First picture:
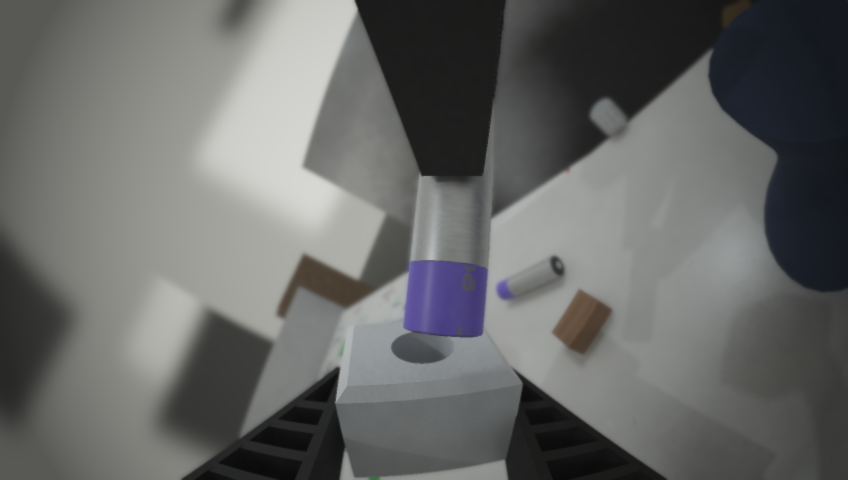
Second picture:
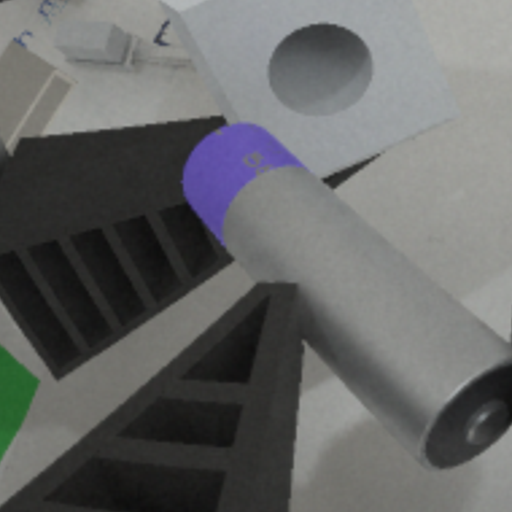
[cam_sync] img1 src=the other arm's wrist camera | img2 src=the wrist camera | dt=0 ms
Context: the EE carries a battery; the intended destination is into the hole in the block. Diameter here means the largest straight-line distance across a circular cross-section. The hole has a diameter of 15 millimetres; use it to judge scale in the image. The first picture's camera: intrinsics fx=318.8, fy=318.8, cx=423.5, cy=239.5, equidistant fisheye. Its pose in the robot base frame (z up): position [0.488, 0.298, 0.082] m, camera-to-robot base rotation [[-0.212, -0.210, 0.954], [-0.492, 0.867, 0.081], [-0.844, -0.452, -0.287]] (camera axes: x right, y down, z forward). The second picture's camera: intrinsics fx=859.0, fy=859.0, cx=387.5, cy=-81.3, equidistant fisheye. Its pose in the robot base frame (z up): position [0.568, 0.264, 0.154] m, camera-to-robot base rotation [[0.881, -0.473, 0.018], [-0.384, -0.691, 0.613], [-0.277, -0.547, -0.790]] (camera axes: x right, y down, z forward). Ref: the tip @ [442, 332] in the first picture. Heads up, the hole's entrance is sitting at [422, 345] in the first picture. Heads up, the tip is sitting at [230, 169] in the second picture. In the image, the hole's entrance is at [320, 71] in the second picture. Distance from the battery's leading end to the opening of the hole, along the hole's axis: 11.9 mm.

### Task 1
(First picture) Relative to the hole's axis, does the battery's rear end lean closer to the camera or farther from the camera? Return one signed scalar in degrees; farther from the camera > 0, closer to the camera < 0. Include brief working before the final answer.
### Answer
If it were straight, the battery would be seen about 61° from end-on
It's seen about 85° from end-on
Its rear end leans 85 - 61 = 24° farther from the camera, so its tip points closer to the camera
=> 24

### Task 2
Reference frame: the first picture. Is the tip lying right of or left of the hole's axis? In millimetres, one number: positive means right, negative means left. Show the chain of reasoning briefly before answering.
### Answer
Tip at [442, 332], hole at [422, 345]
Gap along the axis ≈ 11.9 mm
Pushed straight in, it lands at [442, 384]
Its miss has a component of 18.8 px right
Scale that way ≈ 4.67 px/mm
Offset = 18.8 / 4.67 = 4.0 mm
=> 4.0

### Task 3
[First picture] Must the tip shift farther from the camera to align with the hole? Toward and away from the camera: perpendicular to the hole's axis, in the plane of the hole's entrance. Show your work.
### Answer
The first picture: tip at [442, 332], hole at [422, 345]
The second picture: tip at [230, 169], hole at [320, 71]
Let g be the gap along the axis, d the offset away from the first picture's camera, and s the offset to the right in the first picture
s ≈ 4.0 mm
In the first picture it looks 2.3 mm out along the axis: 0.85 g + 0.52 d - 0.02 s = 2.3
In the second picture it looks -14.7 mm across the axis (right is positive): 1.0 d + 0.05 s = -14.7
Solving: g = 11.9 mm, d = -14.9 mm
=> yes

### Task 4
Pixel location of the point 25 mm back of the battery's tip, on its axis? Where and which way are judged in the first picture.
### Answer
[454, 198]

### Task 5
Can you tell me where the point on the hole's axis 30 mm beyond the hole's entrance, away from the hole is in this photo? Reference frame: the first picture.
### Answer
[420, 218]

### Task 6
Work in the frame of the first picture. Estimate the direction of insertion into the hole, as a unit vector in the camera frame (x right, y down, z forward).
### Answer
[0.02, 0.98, 0.22]

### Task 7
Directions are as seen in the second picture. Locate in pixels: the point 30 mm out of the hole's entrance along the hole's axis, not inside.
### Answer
[352, 197]

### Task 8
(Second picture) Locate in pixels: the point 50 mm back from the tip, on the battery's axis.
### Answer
[481, 418]

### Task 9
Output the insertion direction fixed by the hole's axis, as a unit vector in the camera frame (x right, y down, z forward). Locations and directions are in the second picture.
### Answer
[-0.18, -0.31, 0.93]

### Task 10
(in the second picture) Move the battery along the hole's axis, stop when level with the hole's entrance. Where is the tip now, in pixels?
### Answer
[228, 122]
